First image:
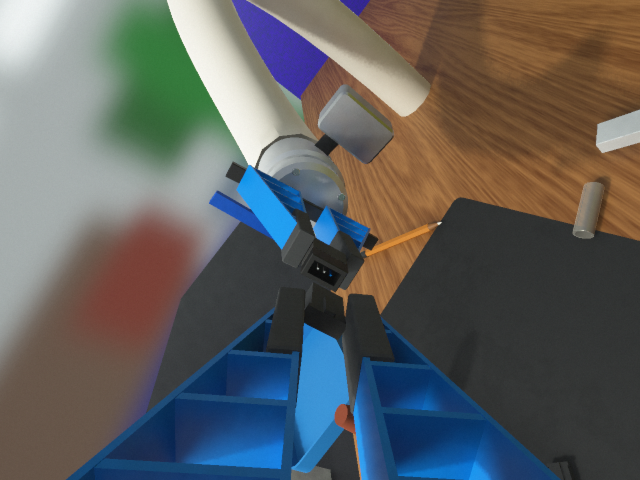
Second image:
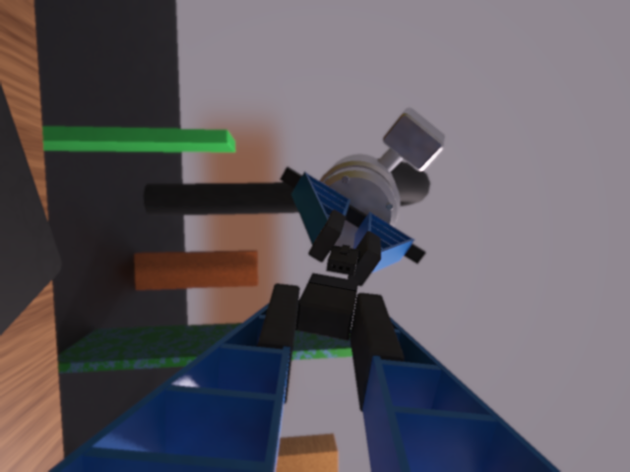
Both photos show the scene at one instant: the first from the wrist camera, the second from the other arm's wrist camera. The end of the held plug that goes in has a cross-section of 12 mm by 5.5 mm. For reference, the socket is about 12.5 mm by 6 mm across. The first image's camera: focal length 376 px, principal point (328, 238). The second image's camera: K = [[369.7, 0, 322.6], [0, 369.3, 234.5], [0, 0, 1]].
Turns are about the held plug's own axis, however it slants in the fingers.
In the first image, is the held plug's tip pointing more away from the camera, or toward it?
Away
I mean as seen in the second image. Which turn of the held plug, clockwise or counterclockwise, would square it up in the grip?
Clockwise
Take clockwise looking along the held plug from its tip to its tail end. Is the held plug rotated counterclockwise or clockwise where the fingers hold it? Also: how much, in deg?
Counterclockwise, 23.6 degrees
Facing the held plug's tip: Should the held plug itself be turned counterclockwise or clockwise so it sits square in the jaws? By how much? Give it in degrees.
Clockwise, 23.6 degrees
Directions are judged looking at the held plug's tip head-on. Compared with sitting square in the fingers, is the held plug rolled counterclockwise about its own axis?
Yes
